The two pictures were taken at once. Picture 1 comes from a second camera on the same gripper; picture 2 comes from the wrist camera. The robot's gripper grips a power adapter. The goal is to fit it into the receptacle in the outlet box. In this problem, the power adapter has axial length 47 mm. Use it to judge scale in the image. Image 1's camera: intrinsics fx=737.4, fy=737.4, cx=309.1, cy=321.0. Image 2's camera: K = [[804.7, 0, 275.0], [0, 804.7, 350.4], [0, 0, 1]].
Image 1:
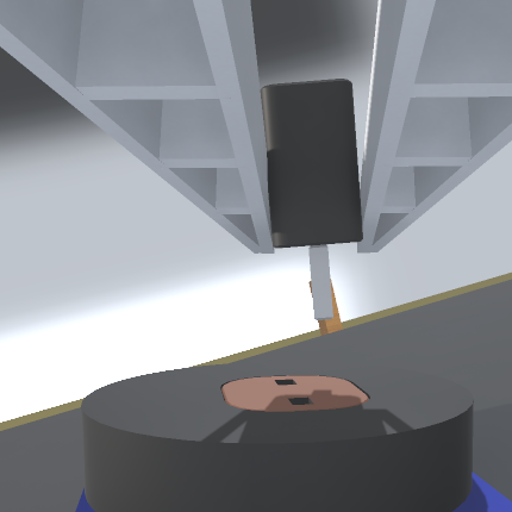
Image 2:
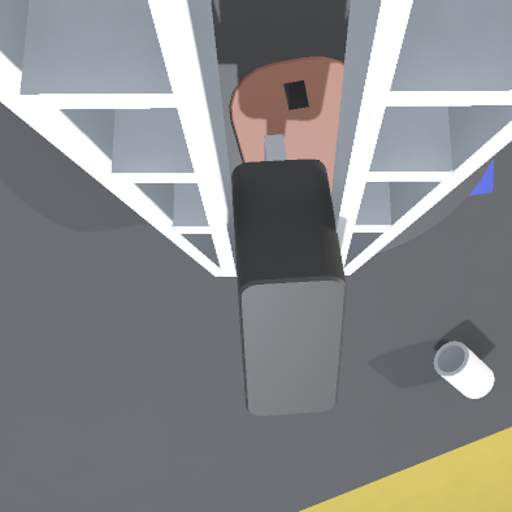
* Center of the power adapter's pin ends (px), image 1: (323, 313)
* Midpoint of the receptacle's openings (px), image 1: (292, 391)
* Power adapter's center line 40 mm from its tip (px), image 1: (309, 134)
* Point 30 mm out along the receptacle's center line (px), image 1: (291, 259)
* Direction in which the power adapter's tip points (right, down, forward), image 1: [0.08, 0.99, 0.11]
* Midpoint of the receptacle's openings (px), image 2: (304, 135)
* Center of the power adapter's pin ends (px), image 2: (274, 186)
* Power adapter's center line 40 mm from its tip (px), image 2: (289, 324)
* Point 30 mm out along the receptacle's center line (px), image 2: (307, 223)
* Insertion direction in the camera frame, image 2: [0.00, -0.78, 0.62]
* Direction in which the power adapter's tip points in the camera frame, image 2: [-0.07, -0.78, 0.62]
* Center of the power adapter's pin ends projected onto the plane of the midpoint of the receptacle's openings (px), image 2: (274, 137)
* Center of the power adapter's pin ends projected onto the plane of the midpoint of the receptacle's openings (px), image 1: (323, 390)
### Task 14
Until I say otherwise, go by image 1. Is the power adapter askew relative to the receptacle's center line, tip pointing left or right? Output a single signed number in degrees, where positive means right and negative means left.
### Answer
4
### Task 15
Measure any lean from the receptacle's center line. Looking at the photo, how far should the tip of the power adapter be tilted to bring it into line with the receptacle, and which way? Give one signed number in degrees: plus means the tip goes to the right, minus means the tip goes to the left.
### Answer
-4°
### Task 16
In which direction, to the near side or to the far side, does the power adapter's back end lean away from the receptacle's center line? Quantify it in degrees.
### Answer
0°
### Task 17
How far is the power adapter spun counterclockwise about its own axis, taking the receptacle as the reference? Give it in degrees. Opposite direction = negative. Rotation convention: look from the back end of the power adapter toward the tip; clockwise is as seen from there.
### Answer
-11
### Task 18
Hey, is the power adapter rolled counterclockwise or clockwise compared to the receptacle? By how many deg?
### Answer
Clockwise, 11°
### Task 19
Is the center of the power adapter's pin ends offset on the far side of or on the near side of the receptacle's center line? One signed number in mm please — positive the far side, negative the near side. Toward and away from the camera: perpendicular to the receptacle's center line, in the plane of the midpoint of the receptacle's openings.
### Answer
0
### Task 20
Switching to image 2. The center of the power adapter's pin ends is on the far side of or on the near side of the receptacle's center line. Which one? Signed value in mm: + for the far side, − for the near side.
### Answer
0
